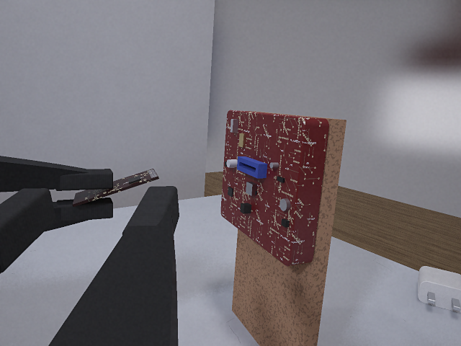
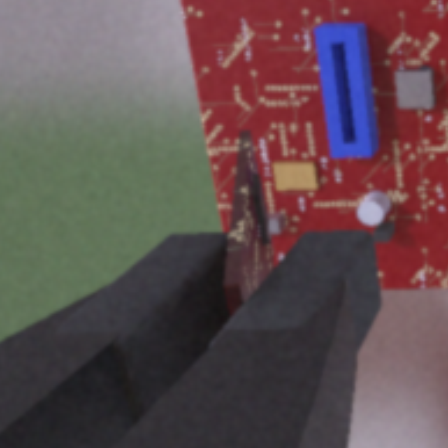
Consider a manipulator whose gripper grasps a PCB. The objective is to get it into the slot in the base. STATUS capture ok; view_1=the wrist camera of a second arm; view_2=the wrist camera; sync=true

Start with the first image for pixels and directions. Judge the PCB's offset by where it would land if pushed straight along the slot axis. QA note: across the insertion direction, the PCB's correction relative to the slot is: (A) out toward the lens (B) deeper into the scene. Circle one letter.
A
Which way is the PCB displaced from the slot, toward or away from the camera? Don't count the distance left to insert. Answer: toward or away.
away
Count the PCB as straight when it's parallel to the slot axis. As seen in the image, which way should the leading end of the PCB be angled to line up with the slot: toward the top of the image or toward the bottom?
bottom
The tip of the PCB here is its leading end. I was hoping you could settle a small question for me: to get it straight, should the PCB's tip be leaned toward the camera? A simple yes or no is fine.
No
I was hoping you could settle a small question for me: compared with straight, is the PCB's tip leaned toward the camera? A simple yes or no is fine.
Yes
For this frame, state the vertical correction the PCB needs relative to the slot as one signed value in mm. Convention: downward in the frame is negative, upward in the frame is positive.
+3.1 mm
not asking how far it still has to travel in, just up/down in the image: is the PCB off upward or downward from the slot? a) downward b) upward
a
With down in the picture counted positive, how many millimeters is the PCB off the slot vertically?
3.1 mm
